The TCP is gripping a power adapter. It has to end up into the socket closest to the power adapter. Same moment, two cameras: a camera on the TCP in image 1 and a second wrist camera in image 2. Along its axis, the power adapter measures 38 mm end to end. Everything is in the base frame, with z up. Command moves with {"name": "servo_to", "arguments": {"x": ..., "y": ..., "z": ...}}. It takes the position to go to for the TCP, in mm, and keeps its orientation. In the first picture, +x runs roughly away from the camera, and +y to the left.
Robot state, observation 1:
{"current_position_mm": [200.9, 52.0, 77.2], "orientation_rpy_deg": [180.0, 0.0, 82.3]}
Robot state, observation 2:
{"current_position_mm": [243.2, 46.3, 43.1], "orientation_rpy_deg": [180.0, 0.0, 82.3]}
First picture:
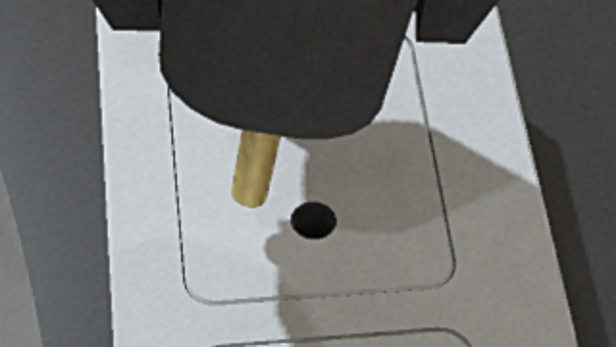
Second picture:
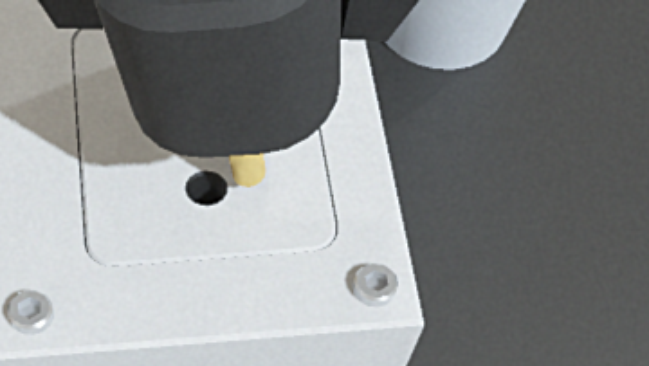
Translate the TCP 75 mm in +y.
{"name": "servo_to", "arguments": {"x": 243.2, "y": 121.3, "z": 43.1}}
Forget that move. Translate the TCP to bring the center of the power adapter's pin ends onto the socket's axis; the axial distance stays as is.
{"name": "servo_to", "arguments": {"x": 242.9, "y": 39.6, "z": 43.1}}
